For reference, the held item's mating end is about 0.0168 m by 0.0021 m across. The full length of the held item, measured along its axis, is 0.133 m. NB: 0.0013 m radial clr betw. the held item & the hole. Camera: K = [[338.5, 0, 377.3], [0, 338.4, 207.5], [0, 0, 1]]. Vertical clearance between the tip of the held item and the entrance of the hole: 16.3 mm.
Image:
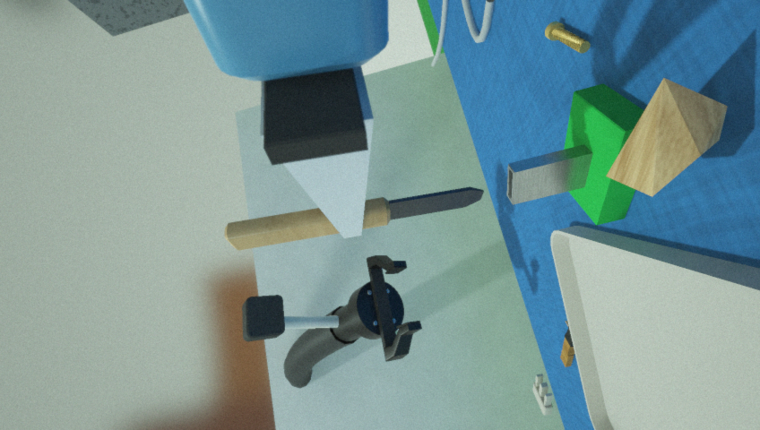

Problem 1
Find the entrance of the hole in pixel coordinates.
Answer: [510, 184]
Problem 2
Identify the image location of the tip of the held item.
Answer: [482, 194]
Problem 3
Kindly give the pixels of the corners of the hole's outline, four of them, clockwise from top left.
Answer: [508, 168], [512, 173], [511, 200], [507, 195]
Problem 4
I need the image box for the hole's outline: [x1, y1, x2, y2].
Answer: [507, 168, 512, 200]
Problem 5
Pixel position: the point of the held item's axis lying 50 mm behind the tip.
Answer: [390, 210]
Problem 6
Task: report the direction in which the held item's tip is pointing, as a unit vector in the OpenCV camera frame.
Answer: [0.98, -0.17, 0.05]
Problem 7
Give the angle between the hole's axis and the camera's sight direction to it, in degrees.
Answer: 72.9 deg
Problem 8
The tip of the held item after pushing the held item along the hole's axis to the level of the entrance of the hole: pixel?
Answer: [512, 187]
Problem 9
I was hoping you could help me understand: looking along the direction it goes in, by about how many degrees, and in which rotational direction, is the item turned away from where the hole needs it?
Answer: 16.0° clockwise
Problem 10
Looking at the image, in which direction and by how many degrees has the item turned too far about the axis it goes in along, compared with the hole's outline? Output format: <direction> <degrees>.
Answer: clockwise 16.0
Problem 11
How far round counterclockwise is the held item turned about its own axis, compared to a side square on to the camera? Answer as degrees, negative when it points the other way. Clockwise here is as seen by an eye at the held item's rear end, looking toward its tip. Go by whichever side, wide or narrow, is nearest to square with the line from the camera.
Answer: 30.8
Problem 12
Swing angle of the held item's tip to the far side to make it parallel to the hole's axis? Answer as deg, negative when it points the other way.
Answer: -7.7
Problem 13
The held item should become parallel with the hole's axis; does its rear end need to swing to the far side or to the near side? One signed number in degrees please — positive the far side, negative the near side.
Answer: 7.7
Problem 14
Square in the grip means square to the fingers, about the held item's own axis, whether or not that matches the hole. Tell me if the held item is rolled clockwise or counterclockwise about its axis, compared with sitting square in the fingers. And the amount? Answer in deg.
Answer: 0.0 deg
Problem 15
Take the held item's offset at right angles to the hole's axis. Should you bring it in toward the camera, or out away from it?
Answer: Out away from it
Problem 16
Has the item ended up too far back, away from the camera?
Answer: No
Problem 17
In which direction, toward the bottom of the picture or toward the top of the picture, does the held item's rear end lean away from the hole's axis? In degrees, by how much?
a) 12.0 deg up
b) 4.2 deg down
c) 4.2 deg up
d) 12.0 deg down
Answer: c
